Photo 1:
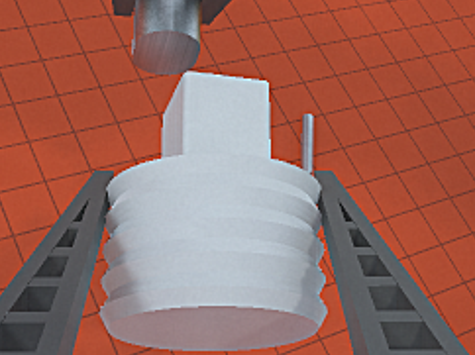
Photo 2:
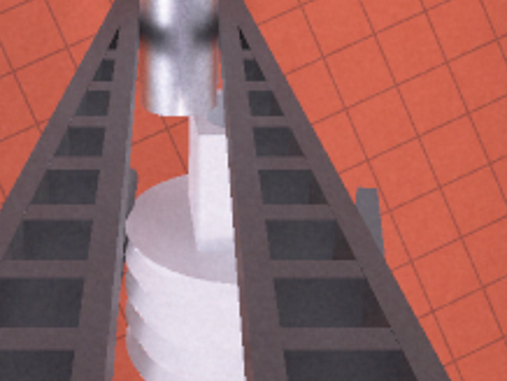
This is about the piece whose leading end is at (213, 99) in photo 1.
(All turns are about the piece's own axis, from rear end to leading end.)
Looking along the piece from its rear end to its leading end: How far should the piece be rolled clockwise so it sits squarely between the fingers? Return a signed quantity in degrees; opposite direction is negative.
-15
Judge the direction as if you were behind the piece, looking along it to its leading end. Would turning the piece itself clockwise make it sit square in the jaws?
No
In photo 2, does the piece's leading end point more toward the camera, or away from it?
Toward
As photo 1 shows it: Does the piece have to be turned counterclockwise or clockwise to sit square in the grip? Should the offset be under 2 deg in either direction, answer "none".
Counterclockwise
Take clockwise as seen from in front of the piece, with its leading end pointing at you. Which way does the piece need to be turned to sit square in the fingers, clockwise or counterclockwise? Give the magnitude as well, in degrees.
15 deg clockwise
